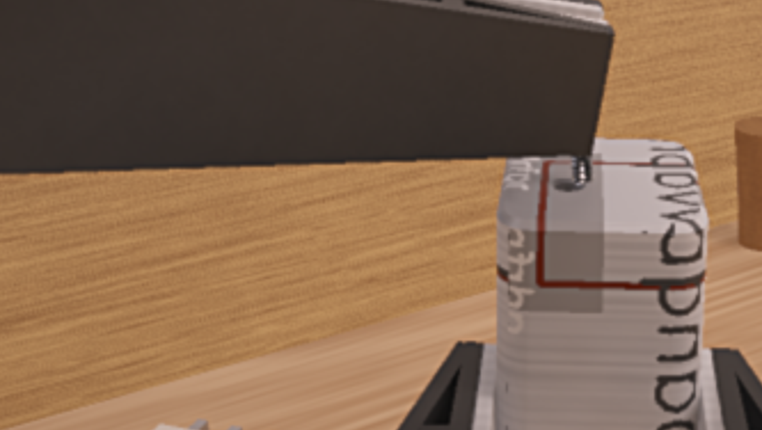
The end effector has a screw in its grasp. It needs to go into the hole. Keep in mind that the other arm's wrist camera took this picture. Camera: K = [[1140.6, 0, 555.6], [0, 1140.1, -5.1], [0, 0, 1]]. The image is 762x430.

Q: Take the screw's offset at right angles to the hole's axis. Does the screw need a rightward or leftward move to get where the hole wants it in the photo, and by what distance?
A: Leftward, 2.1 mm
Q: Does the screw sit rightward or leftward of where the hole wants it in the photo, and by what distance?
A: Rightward, 2.1 mm
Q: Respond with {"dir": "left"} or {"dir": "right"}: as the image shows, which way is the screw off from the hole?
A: {"dir": "right"}
